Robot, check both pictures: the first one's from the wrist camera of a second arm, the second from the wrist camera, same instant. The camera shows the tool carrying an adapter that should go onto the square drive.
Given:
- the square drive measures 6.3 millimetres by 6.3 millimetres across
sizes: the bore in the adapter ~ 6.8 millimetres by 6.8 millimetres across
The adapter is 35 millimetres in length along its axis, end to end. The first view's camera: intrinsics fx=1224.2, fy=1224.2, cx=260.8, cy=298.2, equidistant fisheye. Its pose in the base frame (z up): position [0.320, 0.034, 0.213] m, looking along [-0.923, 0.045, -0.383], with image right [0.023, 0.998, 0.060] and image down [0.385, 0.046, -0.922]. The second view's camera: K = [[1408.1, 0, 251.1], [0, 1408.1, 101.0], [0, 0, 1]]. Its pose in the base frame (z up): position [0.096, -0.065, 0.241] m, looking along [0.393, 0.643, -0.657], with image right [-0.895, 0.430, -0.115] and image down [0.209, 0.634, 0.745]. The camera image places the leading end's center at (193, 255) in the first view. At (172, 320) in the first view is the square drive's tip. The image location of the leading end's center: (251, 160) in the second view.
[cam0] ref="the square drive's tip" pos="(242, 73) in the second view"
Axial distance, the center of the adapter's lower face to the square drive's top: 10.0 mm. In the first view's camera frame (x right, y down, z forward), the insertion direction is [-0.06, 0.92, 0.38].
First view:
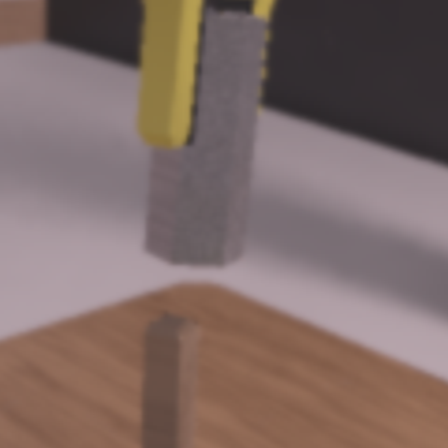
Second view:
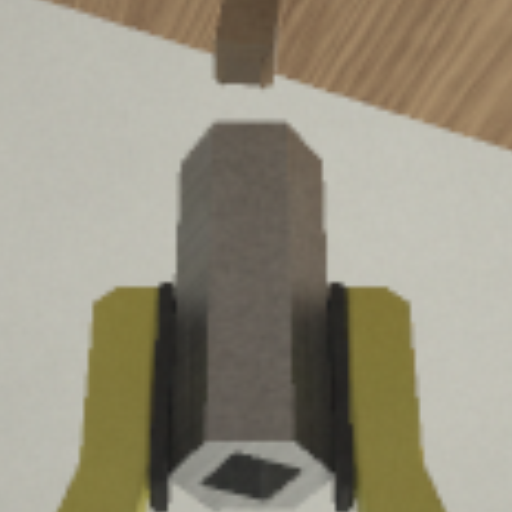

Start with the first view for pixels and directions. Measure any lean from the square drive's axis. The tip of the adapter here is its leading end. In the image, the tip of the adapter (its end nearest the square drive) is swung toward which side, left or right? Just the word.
left
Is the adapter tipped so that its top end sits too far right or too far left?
right
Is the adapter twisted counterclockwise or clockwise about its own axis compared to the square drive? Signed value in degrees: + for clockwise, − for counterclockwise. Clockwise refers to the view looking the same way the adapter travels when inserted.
+29
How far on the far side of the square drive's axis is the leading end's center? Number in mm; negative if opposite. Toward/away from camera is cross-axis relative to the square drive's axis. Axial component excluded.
+0.9
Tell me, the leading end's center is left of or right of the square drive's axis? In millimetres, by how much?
Right, 2.8 mm
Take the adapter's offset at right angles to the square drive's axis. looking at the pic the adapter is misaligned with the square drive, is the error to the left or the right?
to the right
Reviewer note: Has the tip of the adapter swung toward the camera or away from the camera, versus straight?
The tip has swung 6° toward the camera.
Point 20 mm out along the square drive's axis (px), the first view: (176, 191)
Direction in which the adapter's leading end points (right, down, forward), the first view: [-0.10, 0.95, 0.28]
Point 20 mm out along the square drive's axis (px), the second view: (218, 224)
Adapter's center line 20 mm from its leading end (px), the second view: (251, 326)
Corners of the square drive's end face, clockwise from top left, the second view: (217, 54), (266, 58), (266, 91), (218, 87)
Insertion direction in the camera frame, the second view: [0.11, -0.74, 0.66]
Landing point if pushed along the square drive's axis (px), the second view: (261, 88)
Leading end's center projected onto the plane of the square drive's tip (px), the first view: (191, 318)
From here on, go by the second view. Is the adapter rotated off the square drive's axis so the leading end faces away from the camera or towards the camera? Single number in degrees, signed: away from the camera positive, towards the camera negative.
+1
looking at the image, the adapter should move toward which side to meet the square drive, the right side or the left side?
the left side
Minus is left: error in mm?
2.3 mm
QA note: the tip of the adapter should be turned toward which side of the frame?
Right
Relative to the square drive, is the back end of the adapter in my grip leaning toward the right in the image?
Yes
